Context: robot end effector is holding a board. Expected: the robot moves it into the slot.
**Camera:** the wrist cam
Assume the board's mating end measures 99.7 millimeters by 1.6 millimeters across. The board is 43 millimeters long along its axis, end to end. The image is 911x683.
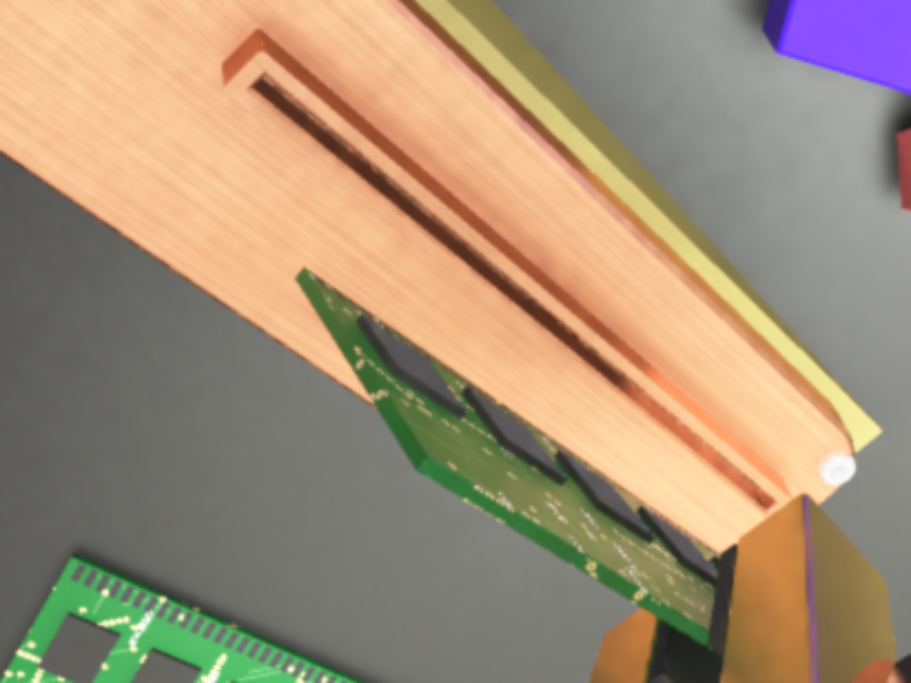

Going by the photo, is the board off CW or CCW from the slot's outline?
It's off 1.8° CCW.

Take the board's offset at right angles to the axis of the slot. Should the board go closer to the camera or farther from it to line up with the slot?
Closer

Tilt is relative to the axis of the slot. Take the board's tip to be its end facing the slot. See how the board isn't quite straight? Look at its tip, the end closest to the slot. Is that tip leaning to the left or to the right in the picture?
Left

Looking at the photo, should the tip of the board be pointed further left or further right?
It should be pointed further right.

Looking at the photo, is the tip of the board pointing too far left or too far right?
It's pointing too far left.

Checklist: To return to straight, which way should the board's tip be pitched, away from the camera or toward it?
The tip should be pitched 5.8° toward the camera.

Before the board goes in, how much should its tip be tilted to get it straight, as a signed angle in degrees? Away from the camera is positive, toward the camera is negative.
-5.8°

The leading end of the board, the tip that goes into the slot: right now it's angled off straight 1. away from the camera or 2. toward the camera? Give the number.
1

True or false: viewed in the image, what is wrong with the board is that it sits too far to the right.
True

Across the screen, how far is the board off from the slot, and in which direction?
0.6 mm to the right

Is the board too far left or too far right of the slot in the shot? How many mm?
Right, 0.6 mm
